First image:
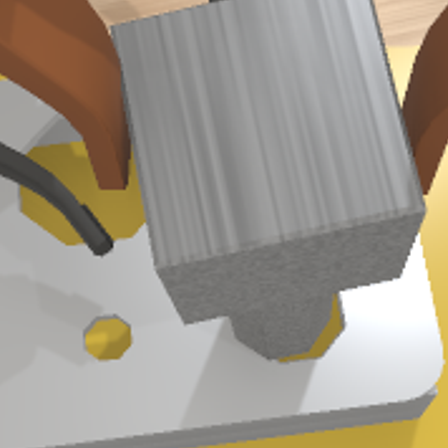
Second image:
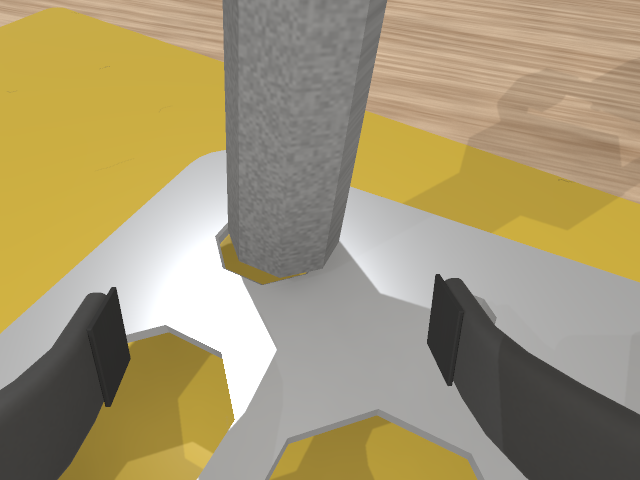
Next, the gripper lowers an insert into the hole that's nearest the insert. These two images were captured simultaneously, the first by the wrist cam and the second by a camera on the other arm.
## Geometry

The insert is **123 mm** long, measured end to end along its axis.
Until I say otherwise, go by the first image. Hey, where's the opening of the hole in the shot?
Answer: [293, 313]
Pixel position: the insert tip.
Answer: [279, 311]
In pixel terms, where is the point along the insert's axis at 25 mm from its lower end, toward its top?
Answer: [277, 287]
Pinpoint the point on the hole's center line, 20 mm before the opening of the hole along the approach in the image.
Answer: [296, 288]
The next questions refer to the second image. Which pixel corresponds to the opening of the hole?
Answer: [271, 239]
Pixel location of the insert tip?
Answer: [283, 239]
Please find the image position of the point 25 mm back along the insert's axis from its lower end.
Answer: [289, 171]
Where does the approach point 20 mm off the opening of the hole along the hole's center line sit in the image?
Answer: [265, 191]
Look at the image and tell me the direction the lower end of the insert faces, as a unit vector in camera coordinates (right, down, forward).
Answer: [-0.12, 0.72, 0.69]
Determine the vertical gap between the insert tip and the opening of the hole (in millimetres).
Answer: 2.8
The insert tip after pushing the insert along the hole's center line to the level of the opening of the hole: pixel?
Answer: [284, 245]
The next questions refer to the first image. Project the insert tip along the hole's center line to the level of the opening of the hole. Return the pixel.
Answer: [278, 314]
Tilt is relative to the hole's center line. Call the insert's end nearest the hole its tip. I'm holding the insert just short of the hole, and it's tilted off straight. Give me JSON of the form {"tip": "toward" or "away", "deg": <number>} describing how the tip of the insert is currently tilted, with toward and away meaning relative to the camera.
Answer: {"tip": "away", "deg": 7}
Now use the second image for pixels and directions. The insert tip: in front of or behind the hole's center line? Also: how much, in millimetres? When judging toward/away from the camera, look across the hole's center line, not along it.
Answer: 3.0 mm in front
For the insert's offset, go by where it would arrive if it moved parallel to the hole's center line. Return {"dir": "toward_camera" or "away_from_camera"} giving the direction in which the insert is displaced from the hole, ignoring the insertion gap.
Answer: {"dir": "toward_camera"}
